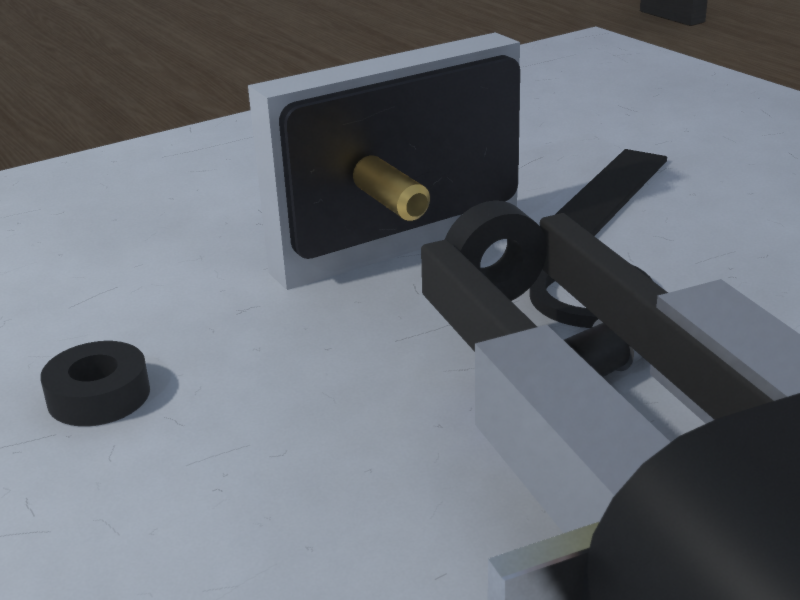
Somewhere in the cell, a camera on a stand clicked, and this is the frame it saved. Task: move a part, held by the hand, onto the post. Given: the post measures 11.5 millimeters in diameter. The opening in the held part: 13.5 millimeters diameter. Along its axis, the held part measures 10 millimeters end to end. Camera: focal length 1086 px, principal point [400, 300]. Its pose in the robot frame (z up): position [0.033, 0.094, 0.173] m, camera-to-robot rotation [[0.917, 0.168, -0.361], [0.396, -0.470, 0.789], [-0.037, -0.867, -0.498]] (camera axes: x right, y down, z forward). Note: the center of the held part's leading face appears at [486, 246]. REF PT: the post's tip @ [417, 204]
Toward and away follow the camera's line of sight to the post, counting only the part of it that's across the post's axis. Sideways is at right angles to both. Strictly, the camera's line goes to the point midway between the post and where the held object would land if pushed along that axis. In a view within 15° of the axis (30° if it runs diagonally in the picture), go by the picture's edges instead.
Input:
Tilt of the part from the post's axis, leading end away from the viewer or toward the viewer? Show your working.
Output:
If it were straight, the part would be seen about 43° from end-on
It's seen about 38° from end-on
Its rear end leans 43 - 38 = 5° toward the viewer, so its leading end points away from the viewer
Answer: away

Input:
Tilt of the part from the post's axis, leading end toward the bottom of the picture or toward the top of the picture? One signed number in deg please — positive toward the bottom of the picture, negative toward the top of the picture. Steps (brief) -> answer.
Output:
Leading end at [486, 246]
10 mm back along its center line: [502, 261]
If it were straight, that would be at [506, 259]
The difference has a component of 3.4 px toward the bottom of the picture
At about 3.6 px/mm, that's 3.4 / 3.6 = 0.9 mm
Its rear end leans asin(0.9 / 10) = 5° that way, so its leading end points toward the top of the picture
Answer: -5

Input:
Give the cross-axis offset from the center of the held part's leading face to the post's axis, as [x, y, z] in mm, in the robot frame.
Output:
[-4.7, -6.4, 5.8]

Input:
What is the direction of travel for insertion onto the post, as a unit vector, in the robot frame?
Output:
[-0.81, 0.59, 0.00]

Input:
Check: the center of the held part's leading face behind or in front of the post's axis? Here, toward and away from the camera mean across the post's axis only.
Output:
behind

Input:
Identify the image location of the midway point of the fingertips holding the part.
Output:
[492, 251]

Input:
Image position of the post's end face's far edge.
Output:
[425, 210]

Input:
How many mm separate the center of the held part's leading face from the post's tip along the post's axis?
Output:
24.5 mm

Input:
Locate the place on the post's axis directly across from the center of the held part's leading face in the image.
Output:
[462, 235]
